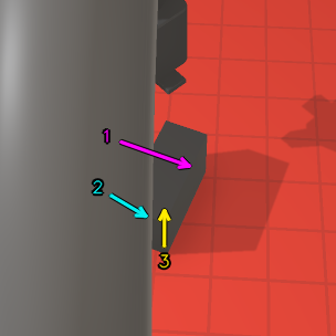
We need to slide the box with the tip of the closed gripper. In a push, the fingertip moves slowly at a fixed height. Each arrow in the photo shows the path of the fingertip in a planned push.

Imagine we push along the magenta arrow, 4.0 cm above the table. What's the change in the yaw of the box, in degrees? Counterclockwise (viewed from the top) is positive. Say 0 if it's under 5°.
-53
